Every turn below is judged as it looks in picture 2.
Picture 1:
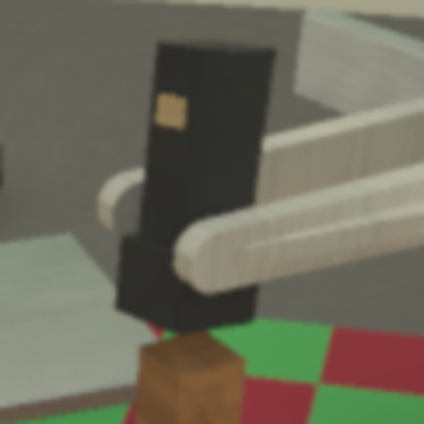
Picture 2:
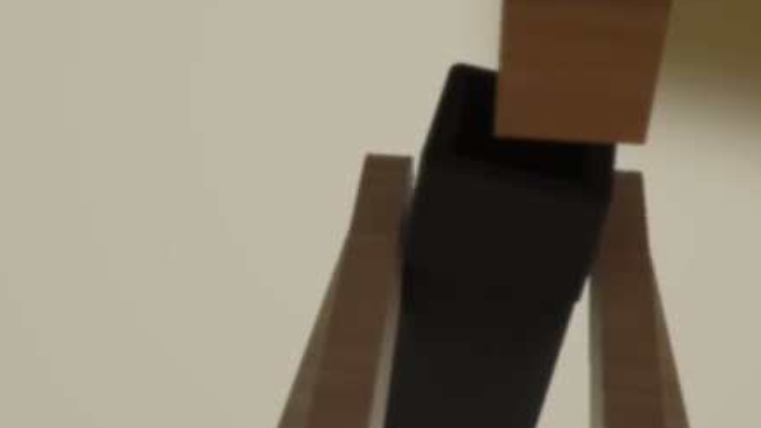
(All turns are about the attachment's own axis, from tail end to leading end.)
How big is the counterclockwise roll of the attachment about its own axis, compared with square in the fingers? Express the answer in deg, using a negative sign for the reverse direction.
-6

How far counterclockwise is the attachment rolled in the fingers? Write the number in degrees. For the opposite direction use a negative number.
-6
